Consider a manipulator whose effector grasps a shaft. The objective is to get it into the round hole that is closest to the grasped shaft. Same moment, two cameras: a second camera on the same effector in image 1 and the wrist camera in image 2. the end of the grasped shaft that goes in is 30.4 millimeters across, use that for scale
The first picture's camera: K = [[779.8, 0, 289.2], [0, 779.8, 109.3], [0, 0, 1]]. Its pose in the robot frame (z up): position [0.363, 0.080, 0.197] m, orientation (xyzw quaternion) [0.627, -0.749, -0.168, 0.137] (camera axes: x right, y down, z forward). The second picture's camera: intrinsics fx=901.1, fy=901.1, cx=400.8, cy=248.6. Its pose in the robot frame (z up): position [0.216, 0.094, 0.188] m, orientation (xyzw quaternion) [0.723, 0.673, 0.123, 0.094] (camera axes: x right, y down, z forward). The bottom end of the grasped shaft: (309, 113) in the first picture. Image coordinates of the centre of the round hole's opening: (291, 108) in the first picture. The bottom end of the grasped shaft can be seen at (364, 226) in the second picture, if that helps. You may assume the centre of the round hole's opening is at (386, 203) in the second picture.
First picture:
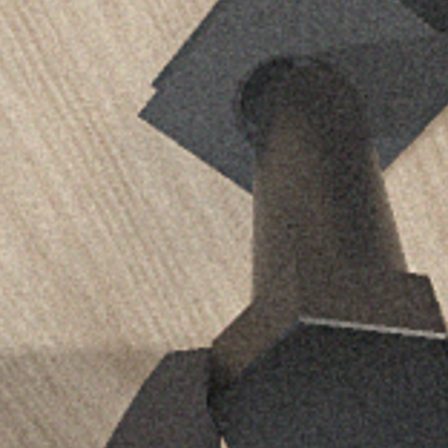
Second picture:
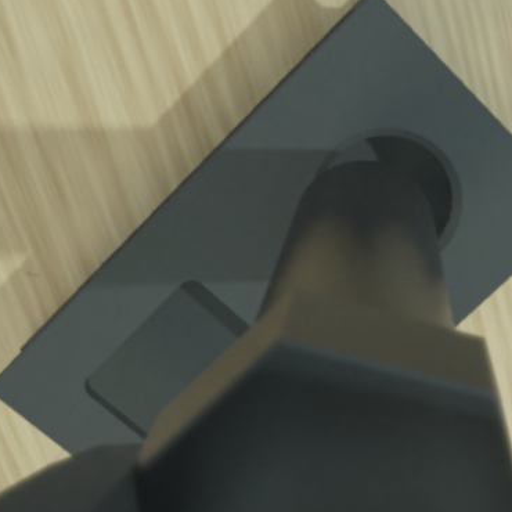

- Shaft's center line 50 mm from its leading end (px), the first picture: (321, 208)
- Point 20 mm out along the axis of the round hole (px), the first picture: (291, 139)
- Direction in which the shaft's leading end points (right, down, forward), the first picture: [-0.03, -0.42, 0.91]
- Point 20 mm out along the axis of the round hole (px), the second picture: (390, 228)
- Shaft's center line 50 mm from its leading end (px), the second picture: (357, 310)
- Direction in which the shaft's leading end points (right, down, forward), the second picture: [-0.02, -0.30, 0.95]
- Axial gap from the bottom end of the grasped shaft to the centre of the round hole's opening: 9.8 mm
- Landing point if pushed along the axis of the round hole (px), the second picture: (363, 214)
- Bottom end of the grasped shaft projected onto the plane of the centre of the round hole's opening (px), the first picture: (308, 98)
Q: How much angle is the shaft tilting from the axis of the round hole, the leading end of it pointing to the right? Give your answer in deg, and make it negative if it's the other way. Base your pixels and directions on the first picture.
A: -2
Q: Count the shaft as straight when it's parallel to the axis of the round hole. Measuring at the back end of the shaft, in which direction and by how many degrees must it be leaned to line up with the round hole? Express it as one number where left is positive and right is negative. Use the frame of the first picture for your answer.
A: +2°
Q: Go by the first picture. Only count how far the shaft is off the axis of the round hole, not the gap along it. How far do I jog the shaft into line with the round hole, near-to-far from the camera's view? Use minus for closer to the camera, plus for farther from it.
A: +3.0 mm
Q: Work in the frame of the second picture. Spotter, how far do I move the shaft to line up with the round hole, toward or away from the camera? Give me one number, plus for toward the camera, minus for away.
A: +2.1 mm
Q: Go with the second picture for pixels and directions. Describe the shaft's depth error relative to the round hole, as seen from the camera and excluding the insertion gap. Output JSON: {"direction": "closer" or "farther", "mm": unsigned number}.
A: {"direction": "farther", "mm": 2.1}
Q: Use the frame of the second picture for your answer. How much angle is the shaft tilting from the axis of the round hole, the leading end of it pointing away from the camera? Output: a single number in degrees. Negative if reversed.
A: 0
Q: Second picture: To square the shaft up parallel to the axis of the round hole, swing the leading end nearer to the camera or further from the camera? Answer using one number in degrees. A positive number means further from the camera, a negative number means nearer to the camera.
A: 0
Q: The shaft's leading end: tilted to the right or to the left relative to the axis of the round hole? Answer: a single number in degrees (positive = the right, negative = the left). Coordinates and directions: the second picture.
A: 2
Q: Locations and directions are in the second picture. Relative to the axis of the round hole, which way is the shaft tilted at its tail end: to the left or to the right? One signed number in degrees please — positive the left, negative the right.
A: 2
